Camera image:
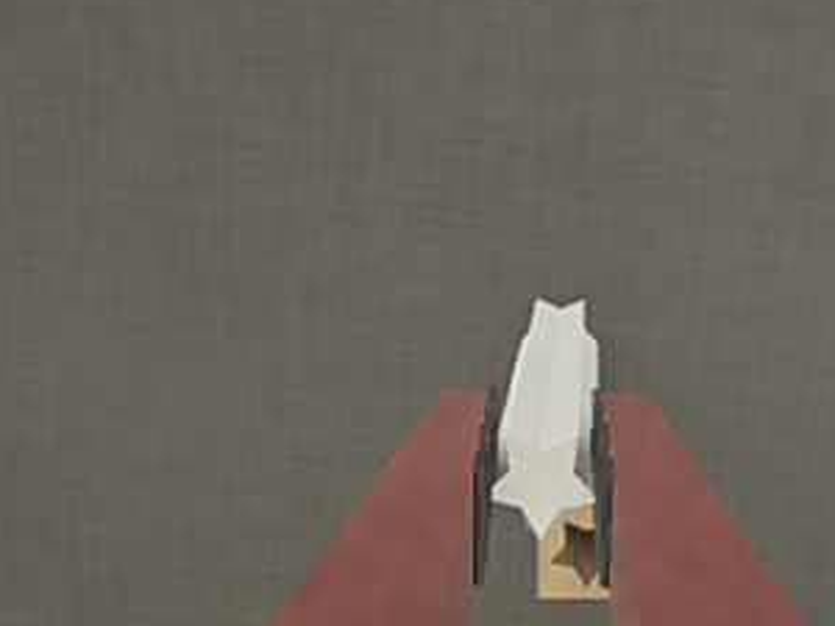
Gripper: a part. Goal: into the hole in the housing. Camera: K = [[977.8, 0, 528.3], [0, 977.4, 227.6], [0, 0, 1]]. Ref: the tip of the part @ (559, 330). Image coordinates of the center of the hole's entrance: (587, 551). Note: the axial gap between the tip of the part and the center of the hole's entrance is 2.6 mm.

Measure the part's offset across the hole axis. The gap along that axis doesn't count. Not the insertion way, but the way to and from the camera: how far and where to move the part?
44.7 mm farther from the camera

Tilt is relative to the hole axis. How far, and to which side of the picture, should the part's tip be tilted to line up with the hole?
2° to the left

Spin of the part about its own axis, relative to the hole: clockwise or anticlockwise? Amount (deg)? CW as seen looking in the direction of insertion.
1 degree clockwise

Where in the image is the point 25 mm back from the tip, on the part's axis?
(554, 372)

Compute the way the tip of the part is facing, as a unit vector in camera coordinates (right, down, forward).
[0.06, -0.16, 0.98]

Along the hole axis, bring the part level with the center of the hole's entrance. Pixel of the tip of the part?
(559, 326)
